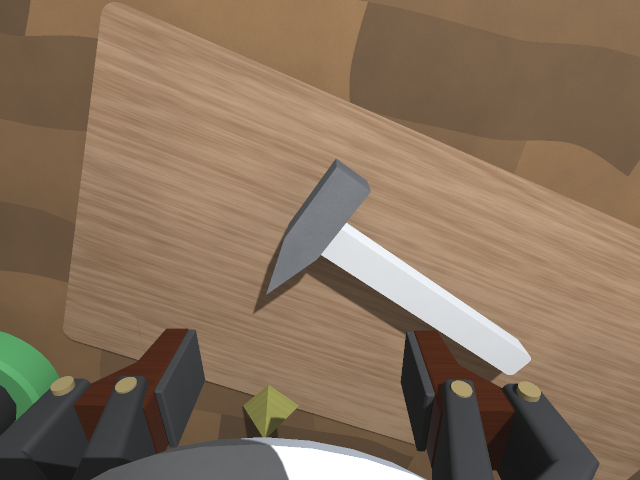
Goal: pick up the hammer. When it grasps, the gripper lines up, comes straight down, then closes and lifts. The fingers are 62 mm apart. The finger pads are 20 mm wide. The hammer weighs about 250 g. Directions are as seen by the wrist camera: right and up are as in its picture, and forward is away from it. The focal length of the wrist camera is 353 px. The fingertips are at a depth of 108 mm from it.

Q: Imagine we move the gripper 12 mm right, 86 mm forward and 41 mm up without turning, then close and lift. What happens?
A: It's held firmly, and lifts cleanly.
